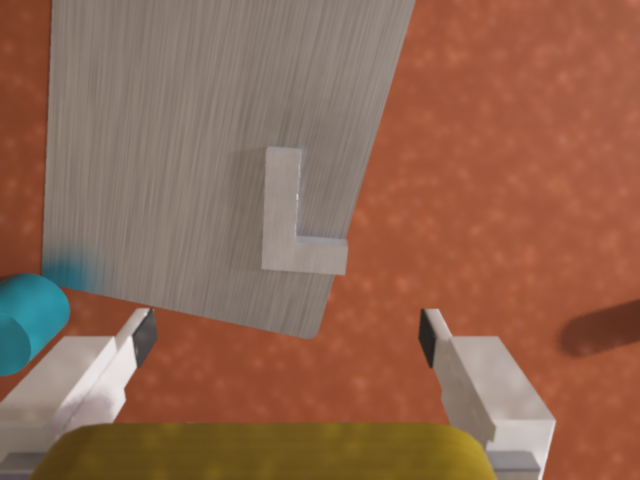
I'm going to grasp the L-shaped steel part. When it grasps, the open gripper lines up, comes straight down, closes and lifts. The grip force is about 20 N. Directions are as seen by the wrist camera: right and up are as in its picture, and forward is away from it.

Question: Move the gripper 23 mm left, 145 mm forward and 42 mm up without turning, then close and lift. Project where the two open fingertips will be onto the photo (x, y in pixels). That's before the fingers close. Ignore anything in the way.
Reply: [198, 226] and [340, 226]

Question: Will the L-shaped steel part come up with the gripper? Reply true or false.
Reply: true

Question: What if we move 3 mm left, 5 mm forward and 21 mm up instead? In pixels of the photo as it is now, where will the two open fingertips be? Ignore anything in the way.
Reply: [153, 268] and [409, 269]

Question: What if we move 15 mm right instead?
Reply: [195, 323] and [458, 323]
